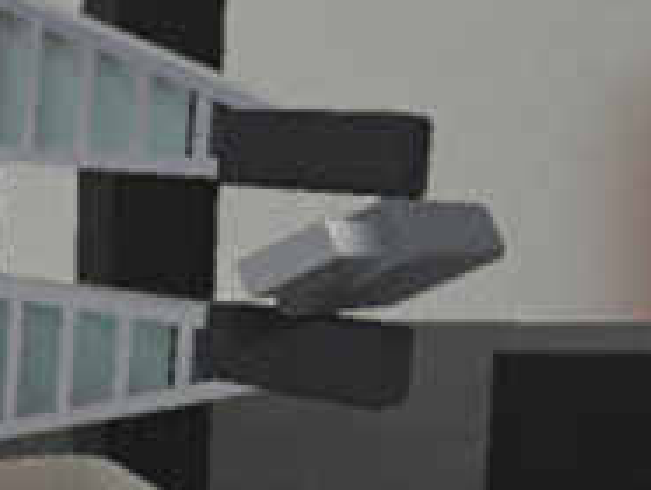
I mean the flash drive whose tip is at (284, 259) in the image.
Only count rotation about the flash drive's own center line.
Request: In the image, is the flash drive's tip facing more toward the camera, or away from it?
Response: Toward

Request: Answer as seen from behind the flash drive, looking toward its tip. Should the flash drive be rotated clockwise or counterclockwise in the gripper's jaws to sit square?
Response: Counterclockwise

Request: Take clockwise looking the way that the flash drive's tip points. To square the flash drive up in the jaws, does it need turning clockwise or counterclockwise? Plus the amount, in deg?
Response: Counterclockwise, 30°
